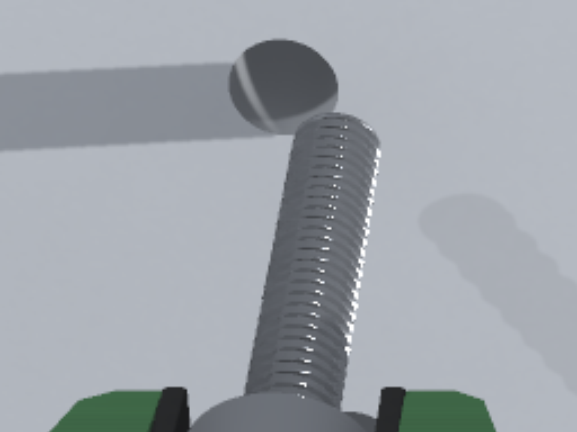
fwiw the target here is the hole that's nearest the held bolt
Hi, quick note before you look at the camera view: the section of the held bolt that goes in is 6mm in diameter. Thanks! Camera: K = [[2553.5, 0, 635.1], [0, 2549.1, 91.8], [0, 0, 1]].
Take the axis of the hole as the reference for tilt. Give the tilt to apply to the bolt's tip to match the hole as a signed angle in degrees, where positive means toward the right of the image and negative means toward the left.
+3°
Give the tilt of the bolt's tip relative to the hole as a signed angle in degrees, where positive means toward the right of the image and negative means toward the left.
-3°
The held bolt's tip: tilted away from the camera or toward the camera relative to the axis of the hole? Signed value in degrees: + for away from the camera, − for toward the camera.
-10
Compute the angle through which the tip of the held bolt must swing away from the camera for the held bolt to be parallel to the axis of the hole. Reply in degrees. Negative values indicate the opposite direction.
10
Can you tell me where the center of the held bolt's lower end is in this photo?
(337, 143)
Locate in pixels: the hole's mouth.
(283, 87)
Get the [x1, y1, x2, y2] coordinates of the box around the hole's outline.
[228, 39, 338, 135]
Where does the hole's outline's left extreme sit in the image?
(229, 73)
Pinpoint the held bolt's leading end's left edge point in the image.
(294, 134)
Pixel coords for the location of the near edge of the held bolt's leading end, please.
(346, 112)
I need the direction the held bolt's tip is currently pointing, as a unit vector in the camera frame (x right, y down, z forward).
[0.02, -0.64, 0.77]
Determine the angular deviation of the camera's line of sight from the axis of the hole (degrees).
30°
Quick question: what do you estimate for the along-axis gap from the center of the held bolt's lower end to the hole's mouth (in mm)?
5 mm
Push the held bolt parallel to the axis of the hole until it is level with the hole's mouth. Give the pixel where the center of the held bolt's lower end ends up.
(346, 107)
